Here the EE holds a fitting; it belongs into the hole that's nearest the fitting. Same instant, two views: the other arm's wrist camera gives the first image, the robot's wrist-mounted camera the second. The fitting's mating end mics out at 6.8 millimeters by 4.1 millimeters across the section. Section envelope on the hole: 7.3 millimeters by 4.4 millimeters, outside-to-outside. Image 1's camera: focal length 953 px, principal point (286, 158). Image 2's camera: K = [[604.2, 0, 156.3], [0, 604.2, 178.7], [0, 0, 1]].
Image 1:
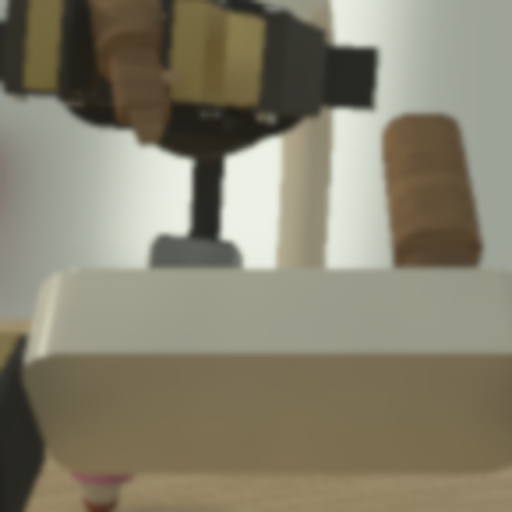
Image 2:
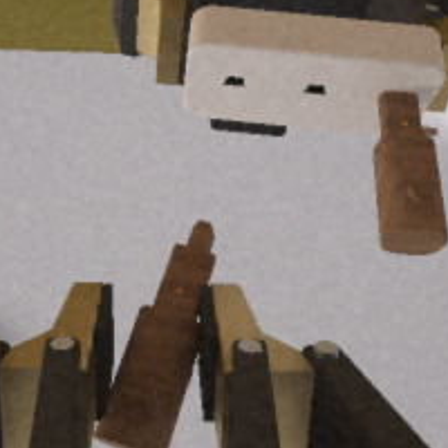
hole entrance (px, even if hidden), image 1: (150, 344)
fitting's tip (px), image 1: (149, 143)
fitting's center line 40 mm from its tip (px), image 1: (128, 26)
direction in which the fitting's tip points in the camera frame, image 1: [0.22, 0.71, -0.67]
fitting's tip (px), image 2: (205, 222)
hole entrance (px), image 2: (234, 81)
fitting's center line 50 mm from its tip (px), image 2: (142, 408)
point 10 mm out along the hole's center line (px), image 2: (233, 106)
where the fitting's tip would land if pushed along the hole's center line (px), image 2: (217, 72)
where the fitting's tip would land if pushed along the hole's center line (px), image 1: (118, 355)

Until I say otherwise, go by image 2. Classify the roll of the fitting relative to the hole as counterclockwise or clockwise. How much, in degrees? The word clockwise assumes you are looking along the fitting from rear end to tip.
Can't tell exactly from this view: somewhere between 3° counterclockwise and 39° counterclockwise. A closer look or another angle would help.

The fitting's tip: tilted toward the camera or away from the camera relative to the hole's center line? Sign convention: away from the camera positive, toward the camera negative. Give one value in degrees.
-1

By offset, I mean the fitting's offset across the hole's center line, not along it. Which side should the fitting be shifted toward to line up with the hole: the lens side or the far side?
the far side

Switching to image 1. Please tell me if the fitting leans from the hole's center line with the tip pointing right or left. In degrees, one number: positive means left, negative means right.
-13
